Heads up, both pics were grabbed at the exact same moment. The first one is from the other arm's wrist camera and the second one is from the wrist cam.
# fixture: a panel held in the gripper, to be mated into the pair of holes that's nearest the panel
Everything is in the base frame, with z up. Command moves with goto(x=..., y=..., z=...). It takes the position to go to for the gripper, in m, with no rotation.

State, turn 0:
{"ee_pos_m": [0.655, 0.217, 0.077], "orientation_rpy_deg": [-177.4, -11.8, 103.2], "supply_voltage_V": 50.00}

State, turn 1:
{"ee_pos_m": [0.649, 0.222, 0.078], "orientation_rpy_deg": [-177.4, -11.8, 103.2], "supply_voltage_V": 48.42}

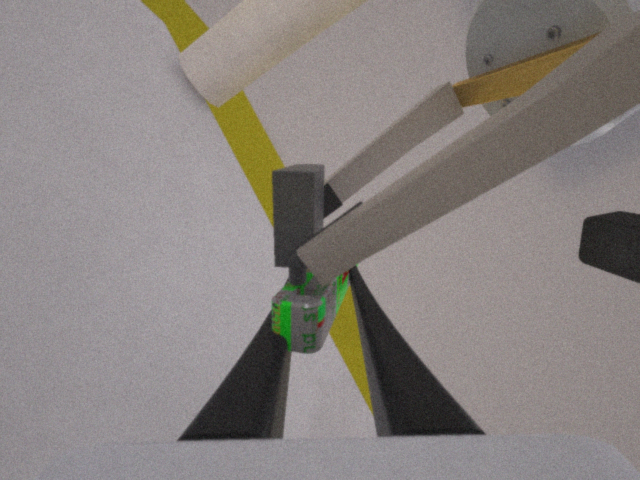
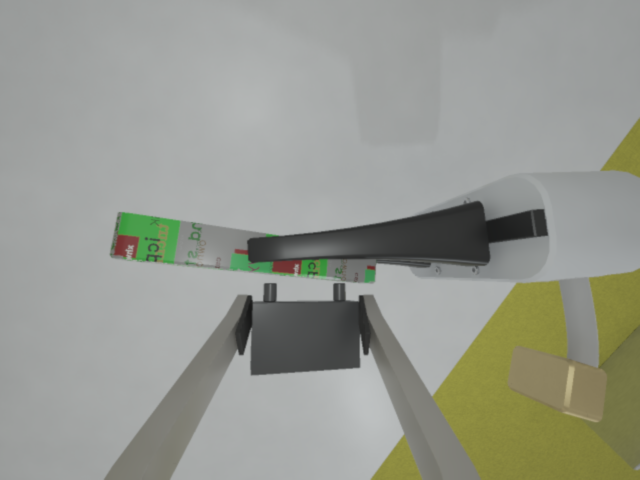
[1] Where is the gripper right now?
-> [0.649, 0.222, 0.078]

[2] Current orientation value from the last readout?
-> [-177.4, -11.8, 103.2]

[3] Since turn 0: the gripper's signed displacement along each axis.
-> [-0.006, 0.005, 0.001]
